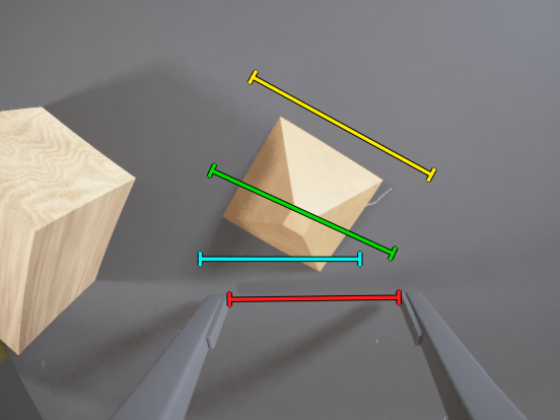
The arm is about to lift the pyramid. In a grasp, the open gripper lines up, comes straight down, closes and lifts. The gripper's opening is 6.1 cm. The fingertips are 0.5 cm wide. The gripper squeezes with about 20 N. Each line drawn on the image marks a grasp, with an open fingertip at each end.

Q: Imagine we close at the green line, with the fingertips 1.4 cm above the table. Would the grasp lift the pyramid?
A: No.
